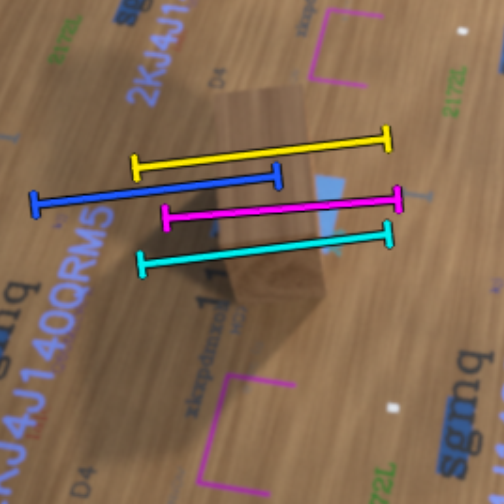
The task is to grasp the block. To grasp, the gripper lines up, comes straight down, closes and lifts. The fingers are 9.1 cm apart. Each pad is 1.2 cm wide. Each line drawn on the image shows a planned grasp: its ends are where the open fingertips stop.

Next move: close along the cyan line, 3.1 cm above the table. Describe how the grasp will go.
It's held firmly, and lifts cleanly.
